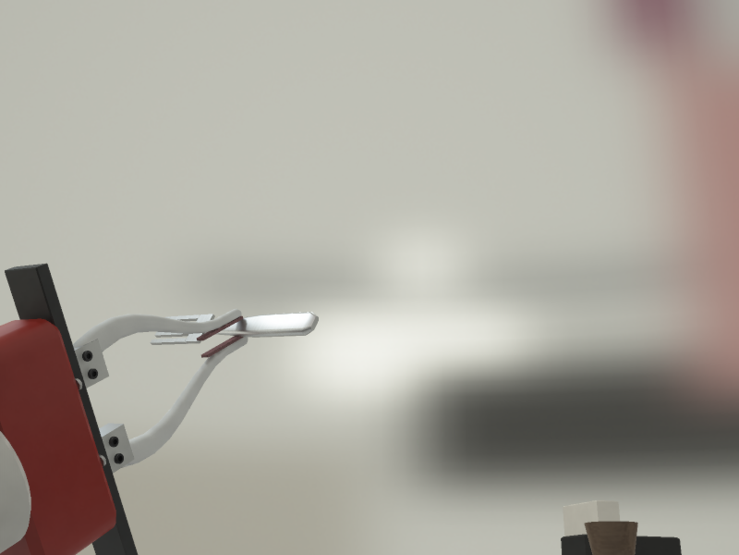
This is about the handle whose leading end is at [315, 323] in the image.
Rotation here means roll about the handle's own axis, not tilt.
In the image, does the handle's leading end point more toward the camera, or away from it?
Toward

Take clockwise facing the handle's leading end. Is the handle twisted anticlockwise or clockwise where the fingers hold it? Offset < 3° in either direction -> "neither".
Anticlockwise

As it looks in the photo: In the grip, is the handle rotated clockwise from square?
No

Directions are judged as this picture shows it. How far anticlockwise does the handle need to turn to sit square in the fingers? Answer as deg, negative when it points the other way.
-31
